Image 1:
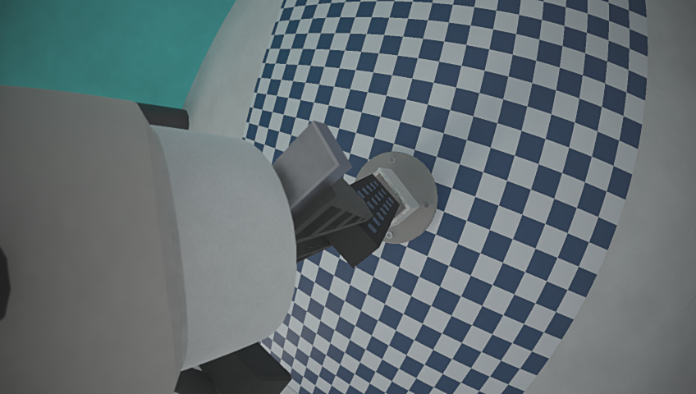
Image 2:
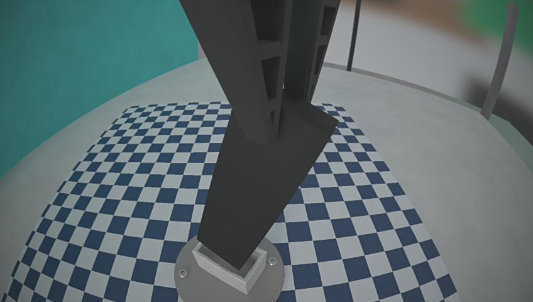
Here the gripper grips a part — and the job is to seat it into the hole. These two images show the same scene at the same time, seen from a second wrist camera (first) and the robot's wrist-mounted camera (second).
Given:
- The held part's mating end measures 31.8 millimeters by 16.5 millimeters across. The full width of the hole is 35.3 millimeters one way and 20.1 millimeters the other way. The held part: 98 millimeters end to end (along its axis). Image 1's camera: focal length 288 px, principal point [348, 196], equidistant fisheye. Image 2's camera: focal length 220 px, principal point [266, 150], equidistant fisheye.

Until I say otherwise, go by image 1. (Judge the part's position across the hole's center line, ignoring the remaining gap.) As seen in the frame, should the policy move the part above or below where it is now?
Below
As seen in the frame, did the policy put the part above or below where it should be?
Above
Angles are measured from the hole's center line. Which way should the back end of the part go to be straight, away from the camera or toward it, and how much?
Away from the camera, 15.8 degrees.
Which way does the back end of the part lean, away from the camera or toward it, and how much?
Toward the camera, 15.8 degrees.
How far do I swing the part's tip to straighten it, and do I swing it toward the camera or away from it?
15.8°, toward the camera
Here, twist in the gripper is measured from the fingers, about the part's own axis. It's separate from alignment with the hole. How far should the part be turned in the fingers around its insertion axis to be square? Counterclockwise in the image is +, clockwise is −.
-3.6°
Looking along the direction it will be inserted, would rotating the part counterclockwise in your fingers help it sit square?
No
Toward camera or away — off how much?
1.3 mm away from the camera.
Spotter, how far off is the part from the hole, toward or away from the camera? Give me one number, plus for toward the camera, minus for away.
-1.3 mm
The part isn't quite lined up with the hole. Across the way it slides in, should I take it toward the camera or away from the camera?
toward
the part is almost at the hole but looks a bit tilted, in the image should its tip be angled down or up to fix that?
its tip should be angled down.
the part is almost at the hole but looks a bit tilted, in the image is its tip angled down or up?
its tip is angled up.
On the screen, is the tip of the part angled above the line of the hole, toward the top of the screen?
Yes
